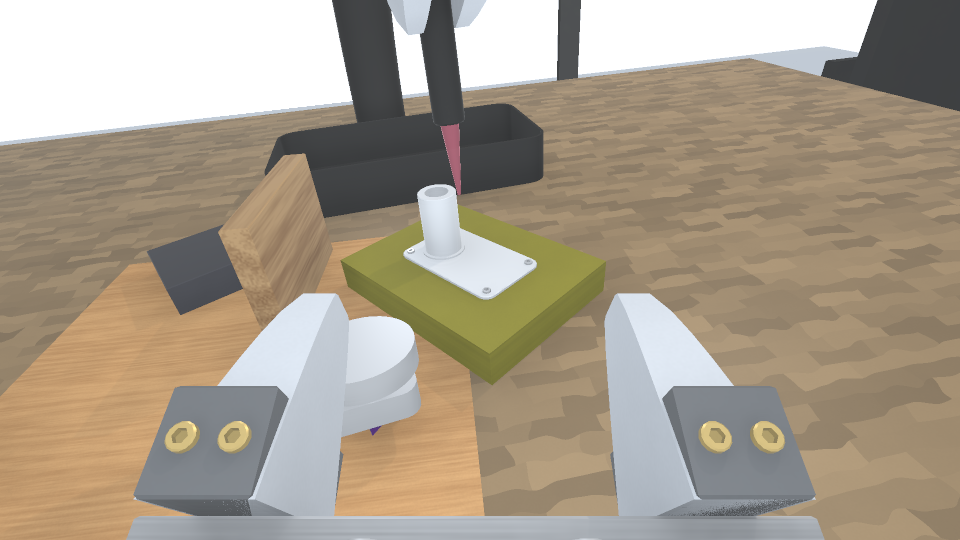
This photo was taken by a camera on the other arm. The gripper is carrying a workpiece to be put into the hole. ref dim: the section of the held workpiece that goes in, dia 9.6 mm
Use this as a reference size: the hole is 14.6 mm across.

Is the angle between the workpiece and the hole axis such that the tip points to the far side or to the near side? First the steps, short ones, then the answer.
If it were straight, the workpiece would be seen about 66° from end-on
It's seen about 70° from end-on
Its top leans 70 - 66 = 4° to the far side, so its tip points to the near side
Final answer: Near side

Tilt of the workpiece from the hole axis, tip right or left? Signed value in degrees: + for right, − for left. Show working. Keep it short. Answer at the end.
Tip at (459, 194)
50 mm back along its center line: (446, 97)
If it were straight, that would be at (449, 98)
The difference has a component of 3.0 px left
At about 2.07 px/mm, that's 3.0 / 2.07 = 1.4 mm
Its top leans asin(1.4 / 50) = 2° that way, so its tip points right
Final answer: 2

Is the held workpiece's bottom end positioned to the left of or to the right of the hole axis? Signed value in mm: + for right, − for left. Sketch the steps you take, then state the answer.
Tip at (459, 194), hole at (436, 191)
Gap along the axis ≈ 10.3 mm
Pushed straight in, it lands at (461, 211)
Its miss has a component of 22.3 px right
Scale that way ≈ 1.73 px/mm
Offset = 22.3 / 1.73 = 12.9 mm
Final answer: 12.9

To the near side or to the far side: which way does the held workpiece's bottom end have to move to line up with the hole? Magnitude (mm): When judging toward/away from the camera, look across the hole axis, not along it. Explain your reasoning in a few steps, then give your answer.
Tip at (459, 194), hole at (436, 191)
Gap along the axis ≈ 10.3 mm
Pushed straight in, it lands at (461, 211)
Its miss has a component of 22.2 px to the near side
Scale that way ≈ 0.74 px/mm
Offset = 22.2 / 0.74 = 30.0 mm
Final answer: Far side, 30.0 mm
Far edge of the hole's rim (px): (436, 187)
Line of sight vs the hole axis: 66°
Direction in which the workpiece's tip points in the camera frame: [0.11, 0.87, 0.49]
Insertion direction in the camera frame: [0.07, 0.83, 0.56]
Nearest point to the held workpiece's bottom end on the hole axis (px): (434, 175)
